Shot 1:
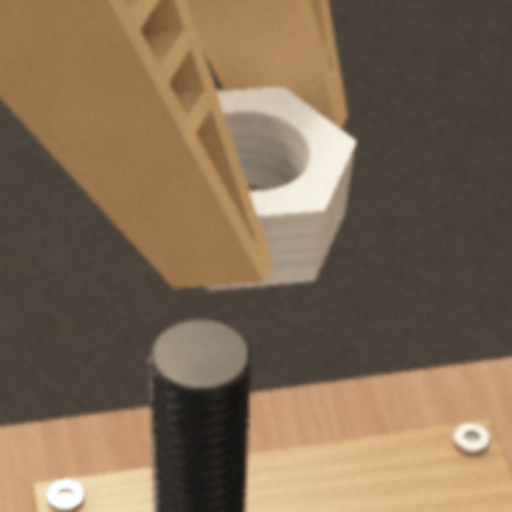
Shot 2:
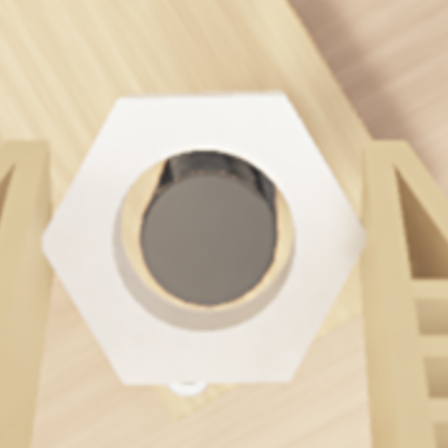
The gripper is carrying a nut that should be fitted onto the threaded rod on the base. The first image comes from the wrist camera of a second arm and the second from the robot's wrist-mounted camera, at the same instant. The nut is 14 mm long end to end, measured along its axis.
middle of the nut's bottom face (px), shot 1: (243, 223)
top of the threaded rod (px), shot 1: (200, 353)
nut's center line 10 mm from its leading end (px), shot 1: (248, 170)
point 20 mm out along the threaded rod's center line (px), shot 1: (201, 257)
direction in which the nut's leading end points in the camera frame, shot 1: [-0.06, 0.65, 0.76]
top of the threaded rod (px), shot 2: (207, 240)
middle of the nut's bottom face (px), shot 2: (207, 224)
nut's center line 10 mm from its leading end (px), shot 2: (205, 235)
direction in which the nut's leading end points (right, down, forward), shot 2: [0.01, 0.02, 1.00]
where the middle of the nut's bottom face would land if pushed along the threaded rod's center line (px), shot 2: (215, 182)
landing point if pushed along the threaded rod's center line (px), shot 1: (238, 367)
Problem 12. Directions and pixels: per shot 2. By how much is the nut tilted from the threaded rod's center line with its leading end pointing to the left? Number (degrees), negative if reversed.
0
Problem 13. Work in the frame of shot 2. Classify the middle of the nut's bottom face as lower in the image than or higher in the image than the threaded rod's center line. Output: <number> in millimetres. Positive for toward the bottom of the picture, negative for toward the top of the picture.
-6.5
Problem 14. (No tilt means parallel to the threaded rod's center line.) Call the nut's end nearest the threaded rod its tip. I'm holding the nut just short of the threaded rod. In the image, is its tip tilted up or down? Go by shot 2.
Down
